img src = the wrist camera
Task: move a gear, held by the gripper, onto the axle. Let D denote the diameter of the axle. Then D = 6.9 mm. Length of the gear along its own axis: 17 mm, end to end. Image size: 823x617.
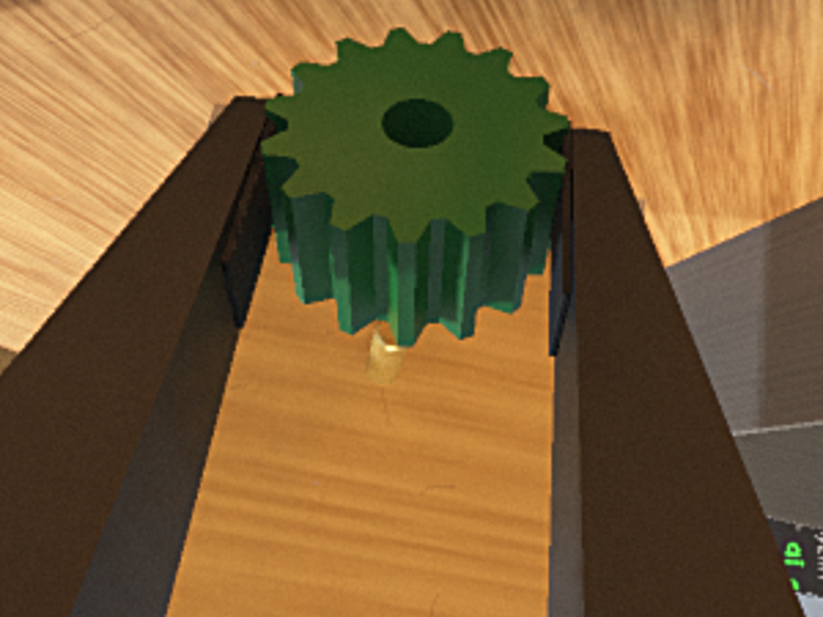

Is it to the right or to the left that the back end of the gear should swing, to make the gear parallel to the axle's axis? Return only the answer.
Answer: Right

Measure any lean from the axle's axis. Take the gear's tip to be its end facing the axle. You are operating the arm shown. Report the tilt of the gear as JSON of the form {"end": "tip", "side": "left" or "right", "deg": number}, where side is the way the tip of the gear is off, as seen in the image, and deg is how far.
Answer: {"end": "tip", "side": "right", "deg": 5}

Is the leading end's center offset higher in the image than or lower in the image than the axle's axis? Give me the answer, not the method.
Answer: Lower

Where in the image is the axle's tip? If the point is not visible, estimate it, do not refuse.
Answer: x=395, y=331

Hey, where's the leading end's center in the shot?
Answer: x=415, y=230

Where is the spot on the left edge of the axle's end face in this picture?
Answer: x=379, y=330

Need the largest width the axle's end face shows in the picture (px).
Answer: 32 px

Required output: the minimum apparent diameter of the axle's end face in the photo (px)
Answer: 32 px

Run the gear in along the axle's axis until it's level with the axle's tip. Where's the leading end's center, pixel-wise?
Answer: x=381, y=341

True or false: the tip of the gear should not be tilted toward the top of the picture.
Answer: False

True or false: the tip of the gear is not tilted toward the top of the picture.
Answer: True
